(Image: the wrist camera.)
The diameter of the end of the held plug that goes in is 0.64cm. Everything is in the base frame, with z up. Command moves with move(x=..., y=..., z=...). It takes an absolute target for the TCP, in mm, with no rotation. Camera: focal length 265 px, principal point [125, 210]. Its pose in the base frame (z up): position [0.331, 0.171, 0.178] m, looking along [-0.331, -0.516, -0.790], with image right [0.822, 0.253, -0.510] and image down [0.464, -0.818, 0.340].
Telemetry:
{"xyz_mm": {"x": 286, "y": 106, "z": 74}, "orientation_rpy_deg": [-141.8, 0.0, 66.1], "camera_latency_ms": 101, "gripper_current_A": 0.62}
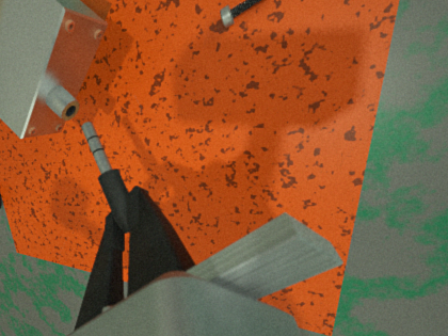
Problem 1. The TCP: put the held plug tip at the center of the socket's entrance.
move(x=276, y=109, z=75)
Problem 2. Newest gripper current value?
0.62 A
